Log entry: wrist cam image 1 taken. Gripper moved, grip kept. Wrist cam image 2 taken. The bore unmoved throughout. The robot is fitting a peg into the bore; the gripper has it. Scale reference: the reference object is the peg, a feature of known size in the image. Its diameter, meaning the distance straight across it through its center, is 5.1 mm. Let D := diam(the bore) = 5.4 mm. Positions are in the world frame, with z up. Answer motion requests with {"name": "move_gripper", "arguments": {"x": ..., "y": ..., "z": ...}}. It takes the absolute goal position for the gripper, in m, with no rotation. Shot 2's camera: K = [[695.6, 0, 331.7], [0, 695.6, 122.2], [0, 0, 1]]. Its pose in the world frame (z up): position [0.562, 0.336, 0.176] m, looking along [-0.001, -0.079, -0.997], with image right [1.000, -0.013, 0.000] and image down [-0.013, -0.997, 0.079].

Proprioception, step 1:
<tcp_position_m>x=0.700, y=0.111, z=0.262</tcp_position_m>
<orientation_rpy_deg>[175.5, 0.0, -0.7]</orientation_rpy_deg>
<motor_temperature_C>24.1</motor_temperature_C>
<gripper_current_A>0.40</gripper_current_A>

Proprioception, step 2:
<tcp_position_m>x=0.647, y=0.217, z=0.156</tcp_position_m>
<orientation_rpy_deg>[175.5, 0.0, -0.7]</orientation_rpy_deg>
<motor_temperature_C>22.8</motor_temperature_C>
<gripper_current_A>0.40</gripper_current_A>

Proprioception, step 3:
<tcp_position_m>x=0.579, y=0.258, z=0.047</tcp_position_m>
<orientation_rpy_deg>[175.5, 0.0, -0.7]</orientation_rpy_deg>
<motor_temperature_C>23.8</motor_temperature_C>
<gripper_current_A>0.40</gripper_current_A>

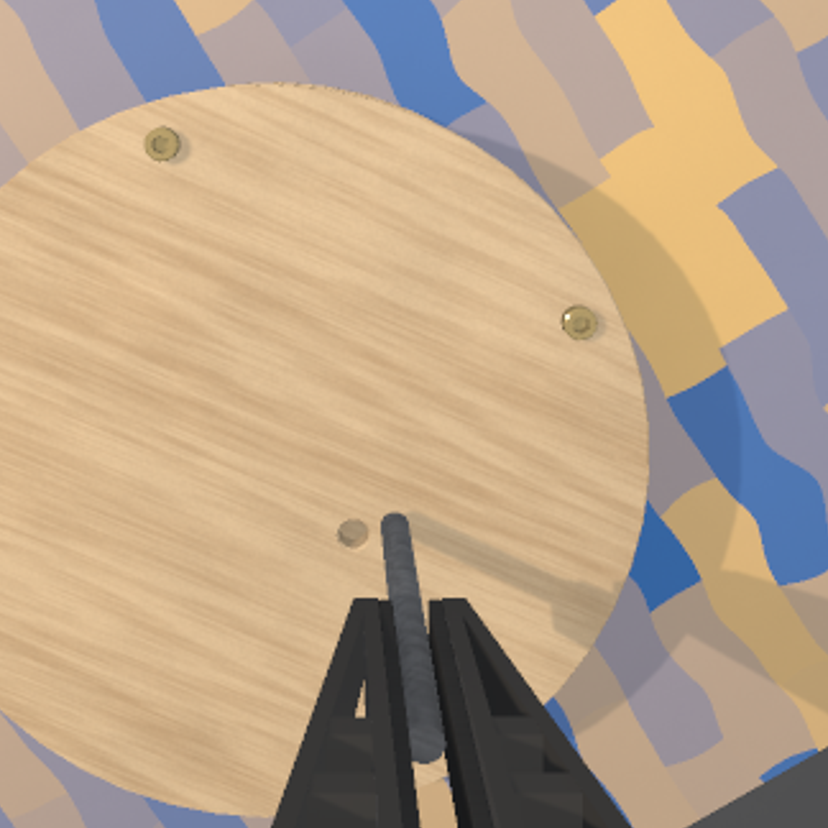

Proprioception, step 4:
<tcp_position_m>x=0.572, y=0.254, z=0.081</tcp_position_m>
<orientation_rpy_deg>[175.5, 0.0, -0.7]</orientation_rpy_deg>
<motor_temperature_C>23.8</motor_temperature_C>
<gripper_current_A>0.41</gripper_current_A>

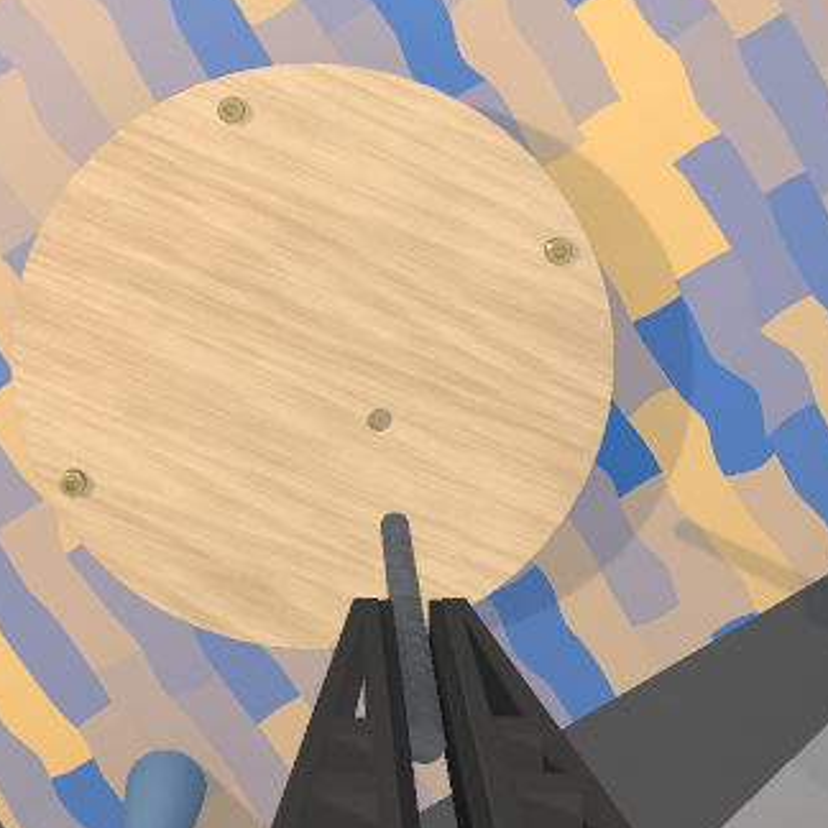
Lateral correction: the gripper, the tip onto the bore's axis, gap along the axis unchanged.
{"name": "move_gripper", "arguments": {"x": 0.572, "y": 0.254, "z": 0.081}}

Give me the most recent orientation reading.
[175.5, 0.0, -0.7]

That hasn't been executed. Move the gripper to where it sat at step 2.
{"name": "move_gripper", "arguments": {"x": 0.647, "y": 0.217, "z": 0.156}}
